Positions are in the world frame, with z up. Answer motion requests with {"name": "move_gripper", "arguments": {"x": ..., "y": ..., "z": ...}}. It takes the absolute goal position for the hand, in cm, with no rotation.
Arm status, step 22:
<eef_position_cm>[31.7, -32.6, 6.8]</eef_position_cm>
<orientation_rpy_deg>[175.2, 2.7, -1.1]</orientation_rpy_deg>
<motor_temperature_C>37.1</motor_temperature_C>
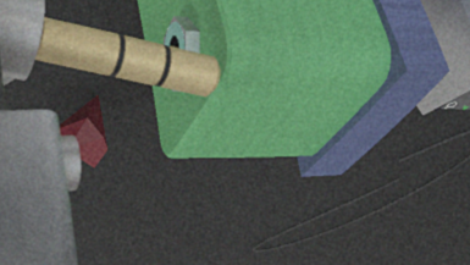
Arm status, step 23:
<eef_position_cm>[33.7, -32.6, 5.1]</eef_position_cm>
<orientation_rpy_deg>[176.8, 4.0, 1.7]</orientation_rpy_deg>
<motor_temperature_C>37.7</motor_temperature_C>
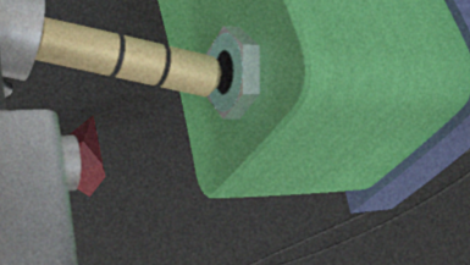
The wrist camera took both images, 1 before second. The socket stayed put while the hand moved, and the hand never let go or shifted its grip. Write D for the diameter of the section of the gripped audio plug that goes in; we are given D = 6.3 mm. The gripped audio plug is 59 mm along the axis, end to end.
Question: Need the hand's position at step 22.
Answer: [31.7, -32.6, 6.8]
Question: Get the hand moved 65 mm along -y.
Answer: {"name": "move_gripper", "arguments": {"x": 33.7, "y": -39.1, "z": 5.1}}
